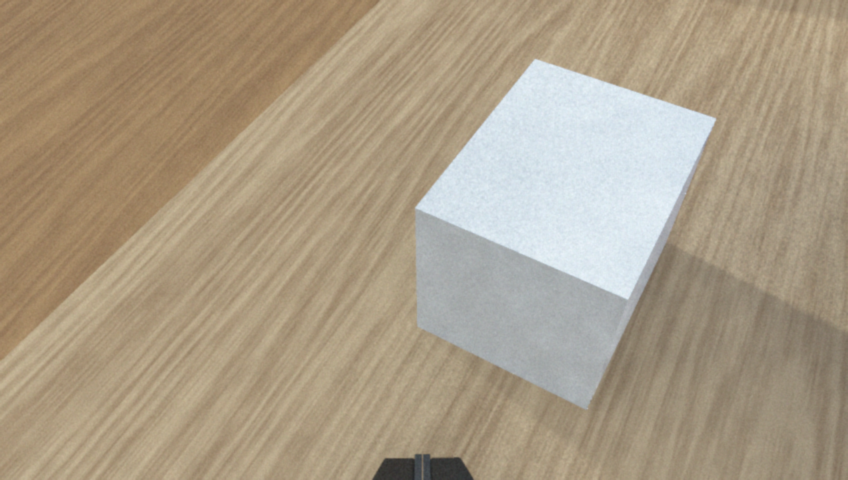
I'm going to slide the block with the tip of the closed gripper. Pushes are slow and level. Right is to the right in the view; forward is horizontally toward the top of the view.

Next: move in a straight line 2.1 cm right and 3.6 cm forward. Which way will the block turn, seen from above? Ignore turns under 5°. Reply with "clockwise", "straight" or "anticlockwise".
straight

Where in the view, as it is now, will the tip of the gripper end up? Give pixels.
(515, 322)

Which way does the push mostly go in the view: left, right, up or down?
up

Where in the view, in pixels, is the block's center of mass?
(559, 227)

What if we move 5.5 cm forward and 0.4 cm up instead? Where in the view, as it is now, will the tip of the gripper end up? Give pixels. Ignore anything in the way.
(422, 243)

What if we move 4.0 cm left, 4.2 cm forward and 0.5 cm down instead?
(255, 311)

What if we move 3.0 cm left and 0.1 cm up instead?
(265, 476)
